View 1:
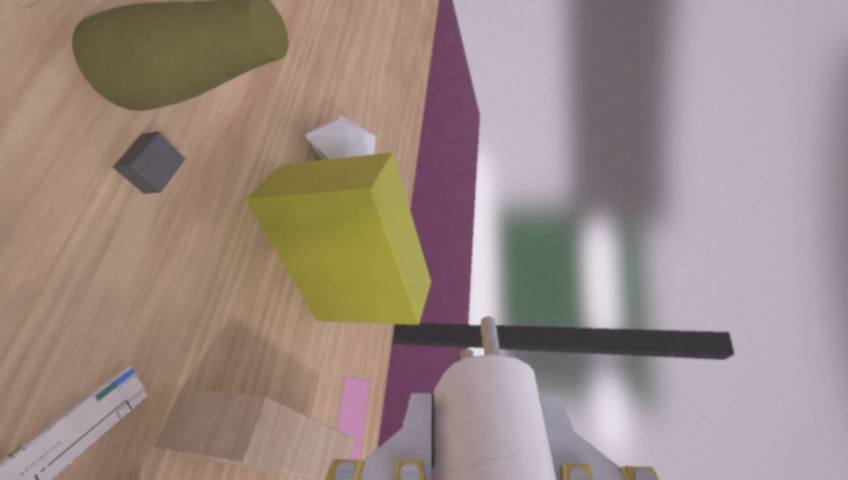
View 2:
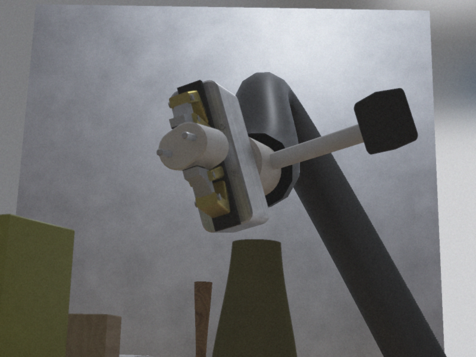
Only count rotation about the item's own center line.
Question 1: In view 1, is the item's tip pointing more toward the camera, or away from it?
away

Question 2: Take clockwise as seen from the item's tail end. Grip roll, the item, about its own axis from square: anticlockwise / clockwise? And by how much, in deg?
14° clockwise

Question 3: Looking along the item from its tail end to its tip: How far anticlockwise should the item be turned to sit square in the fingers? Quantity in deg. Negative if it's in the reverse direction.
14

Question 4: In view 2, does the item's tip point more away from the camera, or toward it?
toward

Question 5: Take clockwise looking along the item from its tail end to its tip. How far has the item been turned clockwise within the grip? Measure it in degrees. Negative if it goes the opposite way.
14

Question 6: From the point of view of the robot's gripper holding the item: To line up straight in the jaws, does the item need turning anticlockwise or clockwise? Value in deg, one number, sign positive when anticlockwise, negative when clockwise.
14
